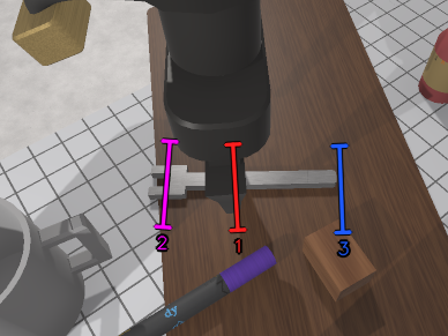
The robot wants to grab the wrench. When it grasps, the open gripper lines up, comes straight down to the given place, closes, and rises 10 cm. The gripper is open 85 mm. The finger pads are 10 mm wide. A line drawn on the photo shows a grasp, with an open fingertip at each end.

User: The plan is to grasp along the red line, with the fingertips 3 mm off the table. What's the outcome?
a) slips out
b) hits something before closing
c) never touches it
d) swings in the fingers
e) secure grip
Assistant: e
